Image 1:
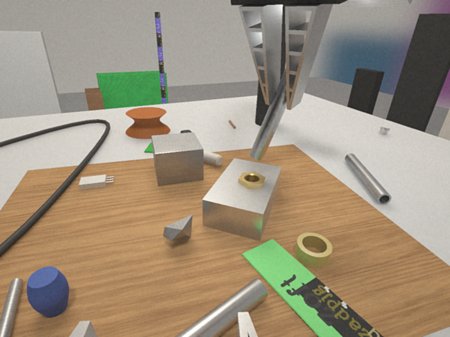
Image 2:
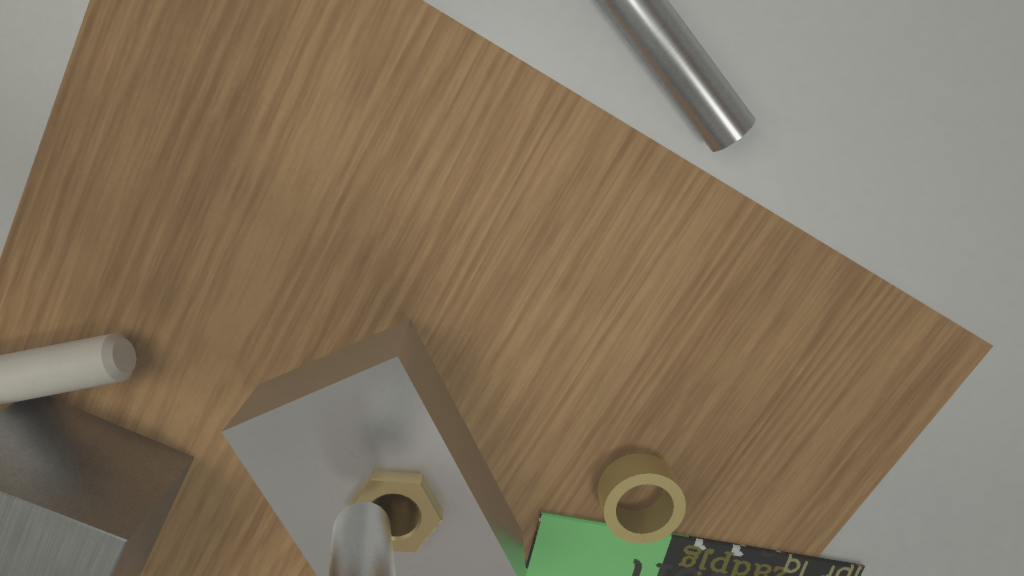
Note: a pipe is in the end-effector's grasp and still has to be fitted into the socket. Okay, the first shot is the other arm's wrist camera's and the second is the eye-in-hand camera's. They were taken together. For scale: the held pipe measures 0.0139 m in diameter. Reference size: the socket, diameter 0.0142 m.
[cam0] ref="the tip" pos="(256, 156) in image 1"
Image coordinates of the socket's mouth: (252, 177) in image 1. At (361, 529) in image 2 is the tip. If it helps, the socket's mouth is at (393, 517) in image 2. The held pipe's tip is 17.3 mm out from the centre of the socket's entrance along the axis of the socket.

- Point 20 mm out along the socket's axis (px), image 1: (253, 159)
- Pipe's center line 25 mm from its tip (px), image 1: (266, 133)
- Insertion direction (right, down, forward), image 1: [-0.03, 0.88, 0.46]
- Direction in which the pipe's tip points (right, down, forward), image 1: [-0.33, 0.85, 0.42]
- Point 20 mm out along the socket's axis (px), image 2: (382, 569)
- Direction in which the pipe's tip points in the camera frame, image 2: [-0.23, -0.07, 0.97]
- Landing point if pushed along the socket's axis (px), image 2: (373, 487)
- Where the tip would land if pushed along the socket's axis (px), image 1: (254, 172)
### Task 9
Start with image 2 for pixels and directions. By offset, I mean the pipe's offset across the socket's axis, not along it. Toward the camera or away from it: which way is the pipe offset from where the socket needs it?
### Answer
Toward
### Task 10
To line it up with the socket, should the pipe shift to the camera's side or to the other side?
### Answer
the other side
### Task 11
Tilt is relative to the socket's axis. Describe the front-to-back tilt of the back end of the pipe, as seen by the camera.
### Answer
Leaning toward the camera
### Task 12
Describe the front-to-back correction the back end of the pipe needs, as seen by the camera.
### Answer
Leaning away from the camera
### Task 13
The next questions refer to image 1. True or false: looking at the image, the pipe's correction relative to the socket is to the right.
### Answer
False
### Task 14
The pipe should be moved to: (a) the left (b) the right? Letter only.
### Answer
a
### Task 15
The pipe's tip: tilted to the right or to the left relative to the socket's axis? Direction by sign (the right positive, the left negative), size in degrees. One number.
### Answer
-17
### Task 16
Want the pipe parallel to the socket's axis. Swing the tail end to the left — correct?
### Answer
Yes
